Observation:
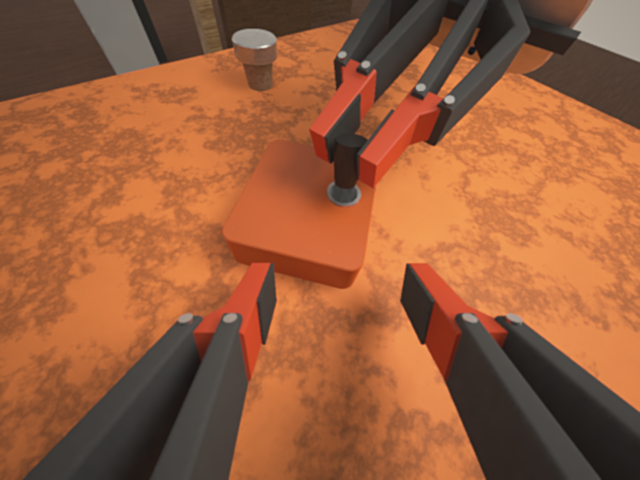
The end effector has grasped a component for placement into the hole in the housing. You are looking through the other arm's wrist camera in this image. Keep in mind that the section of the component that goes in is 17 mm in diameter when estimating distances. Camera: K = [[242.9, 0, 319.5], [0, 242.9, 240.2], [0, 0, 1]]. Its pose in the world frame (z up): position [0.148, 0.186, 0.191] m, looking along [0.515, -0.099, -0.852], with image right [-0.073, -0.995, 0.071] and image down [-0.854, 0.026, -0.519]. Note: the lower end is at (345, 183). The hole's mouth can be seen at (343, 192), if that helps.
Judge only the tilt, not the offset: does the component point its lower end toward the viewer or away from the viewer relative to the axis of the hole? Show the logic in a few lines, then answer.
If it were straight, the component would be seen about 46° from end-on
It's seen about 59° from end-on
Its rear end leans 59 - 46 = 13° away from the viewer, so its lower end points toward the viewer
Answer: Toward
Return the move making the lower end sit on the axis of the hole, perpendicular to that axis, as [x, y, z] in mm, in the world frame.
[1.1, -0.9, 0.0]
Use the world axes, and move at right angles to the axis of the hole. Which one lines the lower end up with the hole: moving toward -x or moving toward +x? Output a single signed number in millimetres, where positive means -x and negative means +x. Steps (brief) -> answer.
Move to the right ≈ 0.6 mm, along [-0.28, -0.96, 0.00]
Move away from the viewer ≈ 1.3 mm, along [0.96, -0.28, 0.00]
x: 0.6 × -0.28 + 1.3 × 0.96 = 1.1 mm
Answer: -1.1
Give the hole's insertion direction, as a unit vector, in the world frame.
[0.00, 0.00, -1.00]
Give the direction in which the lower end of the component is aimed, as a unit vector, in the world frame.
[-0.24, 0.02, -0.97]
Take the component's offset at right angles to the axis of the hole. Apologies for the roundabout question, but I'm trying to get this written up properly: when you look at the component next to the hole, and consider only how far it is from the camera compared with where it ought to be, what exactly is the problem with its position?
It's too close to the camera
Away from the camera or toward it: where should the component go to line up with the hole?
Away from it
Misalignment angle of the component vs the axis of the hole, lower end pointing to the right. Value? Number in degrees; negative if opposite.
3
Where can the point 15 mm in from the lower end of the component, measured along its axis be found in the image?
(348, 159)
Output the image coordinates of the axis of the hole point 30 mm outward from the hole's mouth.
(352, 154)
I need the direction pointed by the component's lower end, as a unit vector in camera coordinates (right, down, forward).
[-0.07, 0.71, 0.70]
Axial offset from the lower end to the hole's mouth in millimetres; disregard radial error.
9.4 mm
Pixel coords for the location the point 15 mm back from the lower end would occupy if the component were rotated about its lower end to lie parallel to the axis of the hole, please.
(349, 163)
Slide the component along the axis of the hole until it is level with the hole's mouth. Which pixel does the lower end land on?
(342, 193)
